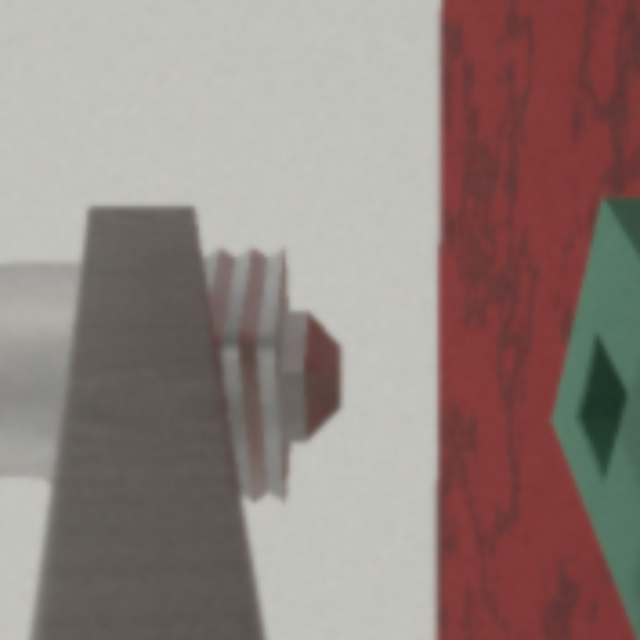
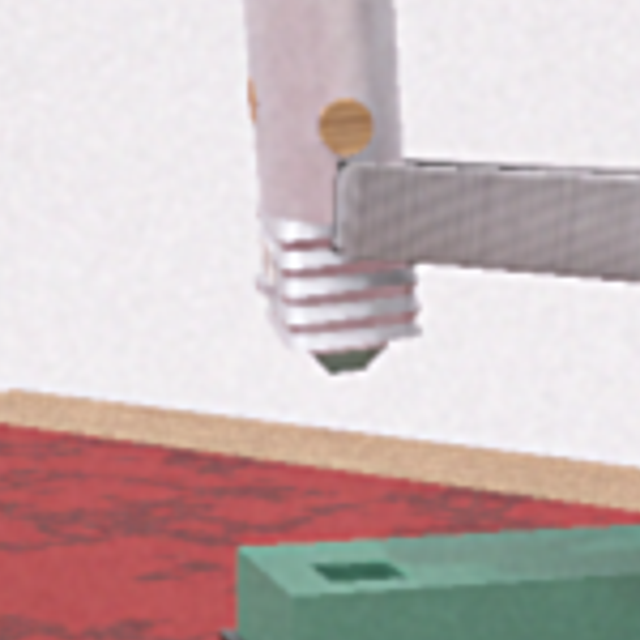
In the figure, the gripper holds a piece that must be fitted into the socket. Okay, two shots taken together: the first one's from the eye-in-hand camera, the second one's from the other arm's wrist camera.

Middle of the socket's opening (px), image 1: [599, 406]
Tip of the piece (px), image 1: [341, 377]
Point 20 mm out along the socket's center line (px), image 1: [412, 401]
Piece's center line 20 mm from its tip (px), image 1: [162, 375]
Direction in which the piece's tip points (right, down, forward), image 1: [0.98, 0.00, -0.20]
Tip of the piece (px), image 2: [344, 368]
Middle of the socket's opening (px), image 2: [360, 570]
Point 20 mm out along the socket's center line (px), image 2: [362, 426]
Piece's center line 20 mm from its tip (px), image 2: [333, 218]
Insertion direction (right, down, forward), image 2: [0.00, 0.95, 0.32]
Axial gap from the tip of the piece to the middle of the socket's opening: 27.6 mm
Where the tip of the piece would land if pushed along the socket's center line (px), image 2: [342, 568]
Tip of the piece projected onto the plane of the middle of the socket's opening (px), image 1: [597, 383]
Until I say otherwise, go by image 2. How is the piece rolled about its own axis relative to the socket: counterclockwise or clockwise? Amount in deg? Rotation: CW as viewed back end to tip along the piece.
7° clockwise
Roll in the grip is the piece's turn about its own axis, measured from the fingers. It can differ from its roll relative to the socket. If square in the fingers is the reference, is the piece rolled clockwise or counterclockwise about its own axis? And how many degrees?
0°
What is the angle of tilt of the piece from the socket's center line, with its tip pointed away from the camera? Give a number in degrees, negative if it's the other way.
7
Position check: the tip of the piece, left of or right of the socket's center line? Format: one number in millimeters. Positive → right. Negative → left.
-2.5
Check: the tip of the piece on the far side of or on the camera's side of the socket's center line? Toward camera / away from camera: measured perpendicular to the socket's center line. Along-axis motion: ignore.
Far side
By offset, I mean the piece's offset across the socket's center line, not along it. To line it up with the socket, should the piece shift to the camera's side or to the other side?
the camera's side
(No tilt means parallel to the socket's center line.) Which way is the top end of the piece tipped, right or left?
It's tipped left.
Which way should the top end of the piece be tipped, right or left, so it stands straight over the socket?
It should be tipped right.
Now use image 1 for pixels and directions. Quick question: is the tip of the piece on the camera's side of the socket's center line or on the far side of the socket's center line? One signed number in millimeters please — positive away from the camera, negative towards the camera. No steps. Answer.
0.8
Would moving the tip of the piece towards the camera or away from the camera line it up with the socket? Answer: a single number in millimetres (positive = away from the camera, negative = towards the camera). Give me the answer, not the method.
-0.8
